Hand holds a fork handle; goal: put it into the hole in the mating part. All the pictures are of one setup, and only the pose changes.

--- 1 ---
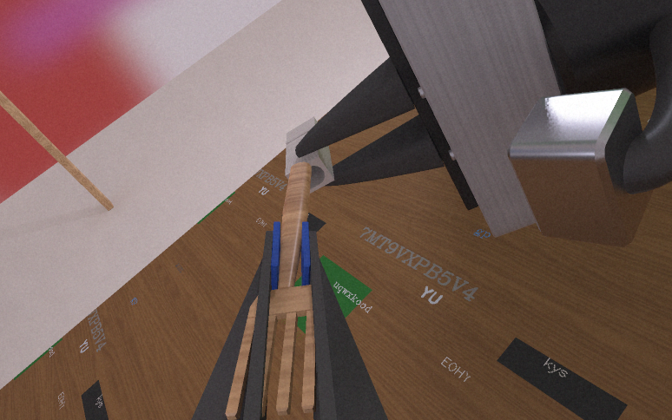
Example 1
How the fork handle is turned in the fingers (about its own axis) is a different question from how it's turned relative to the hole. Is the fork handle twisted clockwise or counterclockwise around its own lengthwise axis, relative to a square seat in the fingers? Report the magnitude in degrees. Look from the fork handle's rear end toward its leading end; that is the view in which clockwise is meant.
counterclockwise, 13 degrees
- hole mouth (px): (310, 177)
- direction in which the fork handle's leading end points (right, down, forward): [0.06, -0.45, 0.89]

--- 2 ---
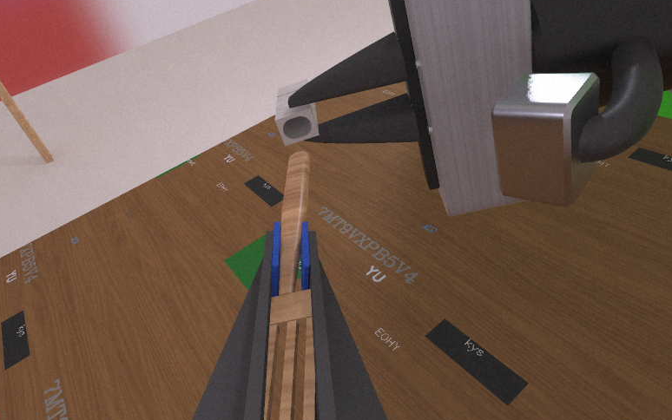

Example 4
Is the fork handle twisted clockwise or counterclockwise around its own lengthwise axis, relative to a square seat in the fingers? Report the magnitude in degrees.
counterclockwise, 20 degrees
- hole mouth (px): (297, 127)
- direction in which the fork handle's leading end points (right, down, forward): [0.04, -0.52, 0.85]

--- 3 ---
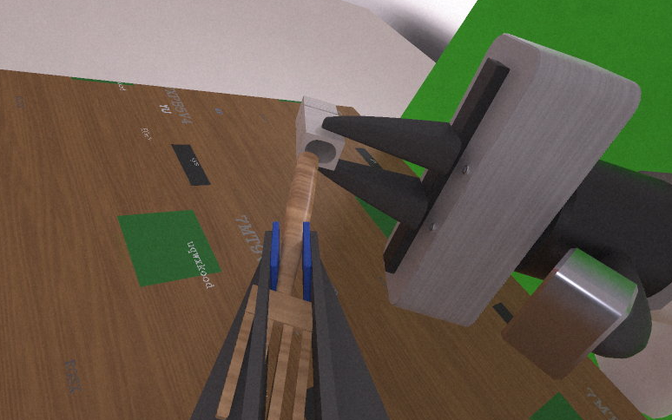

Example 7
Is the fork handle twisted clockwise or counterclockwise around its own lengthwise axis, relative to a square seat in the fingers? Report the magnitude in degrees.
clockwise, 17 degrees
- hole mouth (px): (320, 151)
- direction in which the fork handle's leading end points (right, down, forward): [0.10, -0.52, 0.85]

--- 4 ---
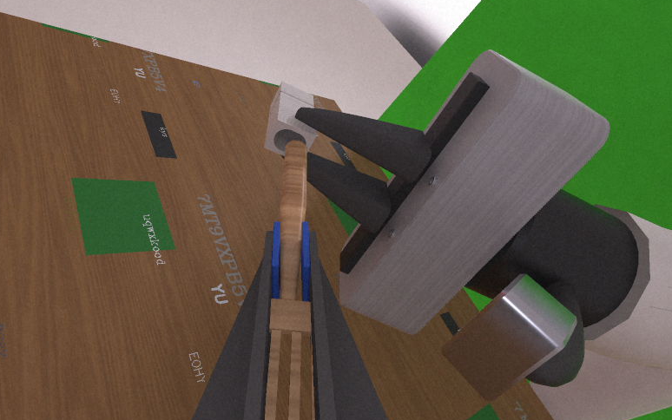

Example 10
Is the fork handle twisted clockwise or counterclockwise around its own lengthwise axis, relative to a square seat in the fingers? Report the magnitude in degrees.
clockwise, 5 degrees
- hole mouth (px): (289, 142)
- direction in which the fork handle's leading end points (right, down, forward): [0.02, -0.59, 0.80]

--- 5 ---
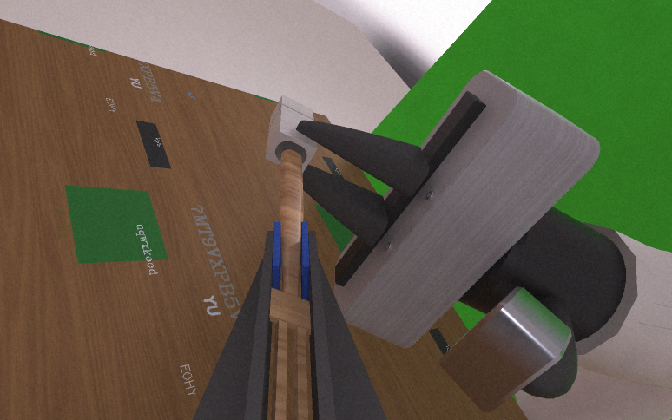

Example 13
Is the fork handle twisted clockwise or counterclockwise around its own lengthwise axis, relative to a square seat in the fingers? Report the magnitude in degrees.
clockwise, 27 degrees
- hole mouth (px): (291, 153)
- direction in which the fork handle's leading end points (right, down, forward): [-0.01, -0.53, 0.85]

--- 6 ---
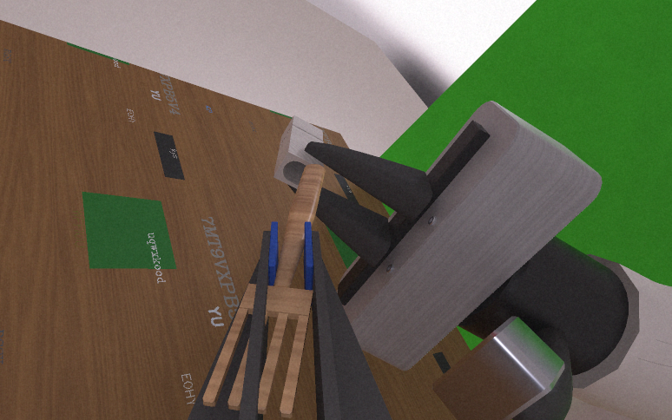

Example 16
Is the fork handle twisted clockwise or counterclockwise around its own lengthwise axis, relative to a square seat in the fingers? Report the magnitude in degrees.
0 degrees
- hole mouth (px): (298, 173)
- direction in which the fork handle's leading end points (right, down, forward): [0.14, -0.43, 0.89]
